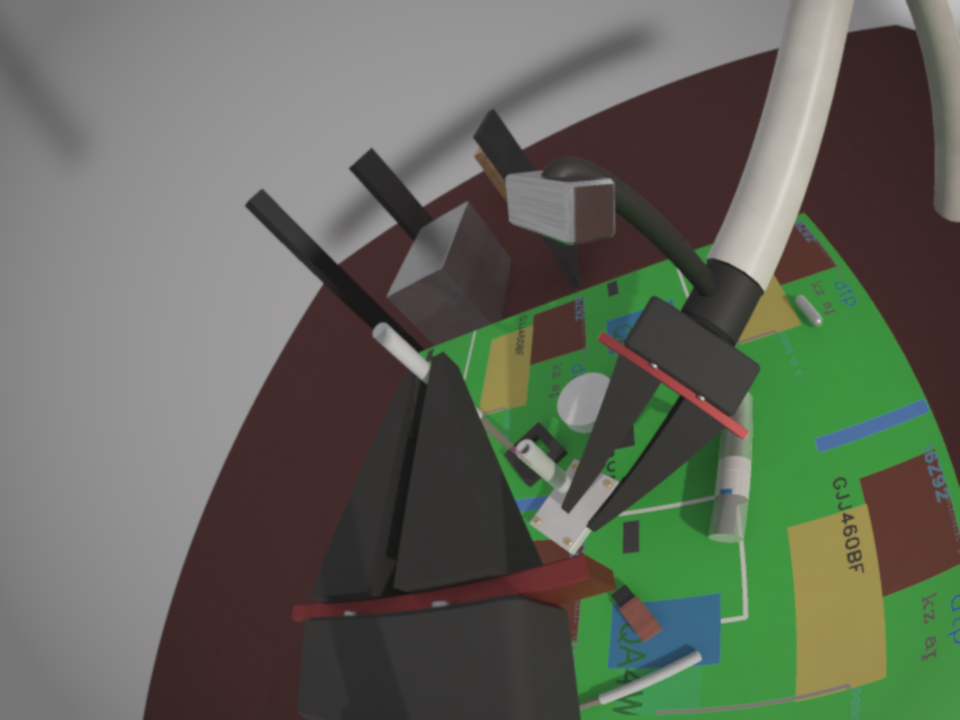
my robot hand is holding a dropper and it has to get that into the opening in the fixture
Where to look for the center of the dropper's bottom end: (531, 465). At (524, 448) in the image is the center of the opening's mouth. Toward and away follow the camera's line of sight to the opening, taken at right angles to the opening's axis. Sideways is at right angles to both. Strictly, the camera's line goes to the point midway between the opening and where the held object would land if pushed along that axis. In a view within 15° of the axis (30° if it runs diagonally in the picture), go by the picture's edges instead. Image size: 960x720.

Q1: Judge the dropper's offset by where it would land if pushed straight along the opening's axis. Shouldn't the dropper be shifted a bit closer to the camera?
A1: No
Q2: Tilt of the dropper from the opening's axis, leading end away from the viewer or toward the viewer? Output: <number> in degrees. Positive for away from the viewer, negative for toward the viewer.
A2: 0
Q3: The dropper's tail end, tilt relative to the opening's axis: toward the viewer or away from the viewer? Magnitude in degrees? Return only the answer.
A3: 0°
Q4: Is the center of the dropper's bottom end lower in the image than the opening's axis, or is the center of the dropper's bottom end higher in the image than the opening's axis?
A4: Lower
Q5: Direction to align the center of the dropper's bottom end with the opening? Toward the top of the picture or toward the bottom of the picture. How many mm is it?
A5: 5 mm up
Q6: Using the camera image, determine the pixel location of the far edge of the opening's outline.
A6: (521, 445)
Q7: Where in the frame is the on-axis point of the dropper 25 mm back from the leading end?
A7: (509, 445)
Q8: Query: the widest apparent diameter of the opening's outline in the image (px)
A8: 12
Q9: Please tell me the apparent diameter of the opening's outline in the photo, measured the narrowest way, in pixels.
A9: 9
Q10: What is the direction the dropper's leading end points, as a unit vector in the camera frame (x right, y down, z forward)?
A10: [0.57, 0.59, 0.57]
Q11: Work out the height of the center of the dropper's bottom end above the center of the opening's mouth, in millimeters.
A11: 10
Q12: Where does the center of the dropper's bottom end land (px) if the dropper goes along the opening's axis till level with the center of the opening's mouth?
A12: (539, 472)
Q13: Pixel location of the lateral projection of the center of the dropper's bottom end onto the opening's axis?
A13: (516, 441)
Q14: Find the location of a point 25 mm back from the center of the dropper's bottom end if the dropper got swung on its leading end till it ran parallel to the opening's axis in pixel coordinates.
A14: (509, 445)
